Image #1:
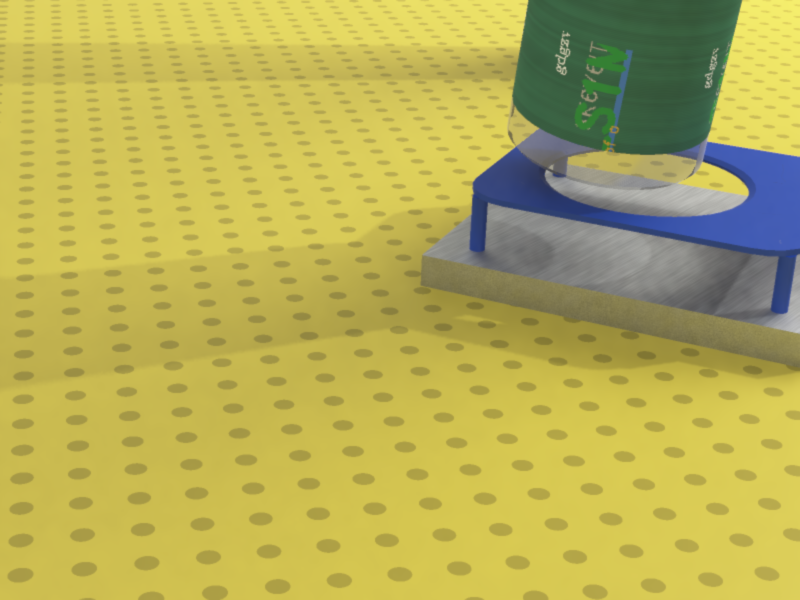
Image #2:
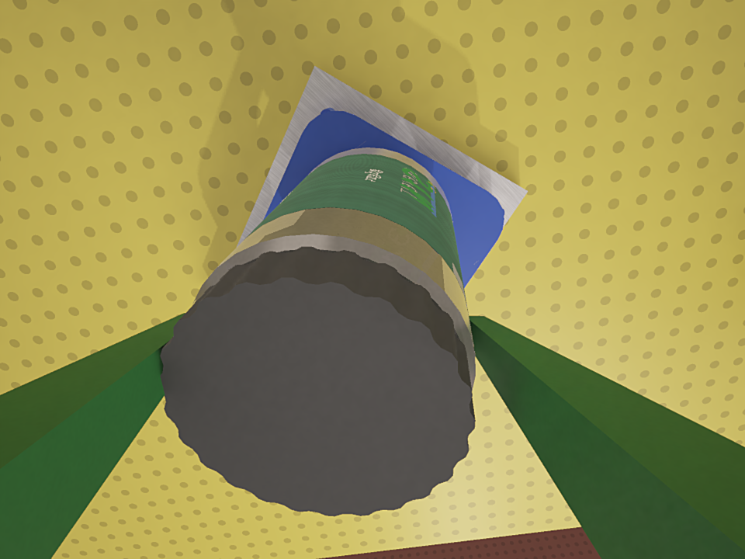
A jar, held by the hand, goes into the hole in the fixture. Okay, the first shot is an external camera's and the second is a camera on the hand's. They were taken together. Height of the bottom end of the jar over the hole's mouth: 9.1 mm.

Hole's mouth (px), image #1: (646, 177)
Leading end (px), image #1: (603, 146)
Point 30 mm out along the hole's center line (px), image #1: (656, 87)
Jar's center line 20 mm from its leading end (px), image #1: (615, 89)
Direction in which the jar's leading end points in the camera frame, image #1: [-0.12, 0.85, 0.52]
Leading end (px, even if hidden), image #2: (371, 228)
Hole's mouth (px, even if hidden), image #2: (362, 254)
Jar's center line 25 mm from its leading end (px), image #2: (363, 255)
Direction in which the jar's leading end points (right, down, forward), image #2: [0.11, -0.47, 0.88]
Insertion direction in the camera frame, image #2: [-0.02, -0.41, 0.91]
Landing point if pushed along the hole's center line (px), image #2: (370, 222)
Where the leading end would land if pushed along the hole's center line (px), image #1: (600, 173)
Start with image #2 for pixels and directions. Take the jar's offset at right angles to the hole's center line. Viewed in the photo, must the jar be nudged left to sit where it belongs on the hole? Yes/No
Yes
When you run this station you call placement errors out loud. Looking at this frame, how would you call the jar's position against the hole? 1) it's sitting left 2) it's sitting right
2
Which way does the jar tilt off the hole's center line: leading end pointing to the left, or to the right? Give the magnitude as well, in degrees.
8 deg right
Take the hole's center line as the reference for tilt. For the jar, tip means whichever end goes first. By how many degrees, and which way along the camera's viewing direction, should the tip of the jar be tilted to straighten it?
4° away from the camera
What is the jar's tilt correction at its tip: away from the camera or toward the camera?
The tip needs 4° away from the camera.
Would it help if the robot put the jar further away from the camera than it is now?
Yes
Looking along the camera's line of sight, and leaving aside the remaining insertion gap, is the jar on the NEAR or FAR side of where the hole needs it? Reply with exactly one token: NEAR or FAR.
NEAR
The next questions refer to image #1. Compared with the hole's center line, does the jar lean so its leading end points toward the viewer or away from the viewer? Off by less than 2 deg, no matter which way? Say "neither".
Away
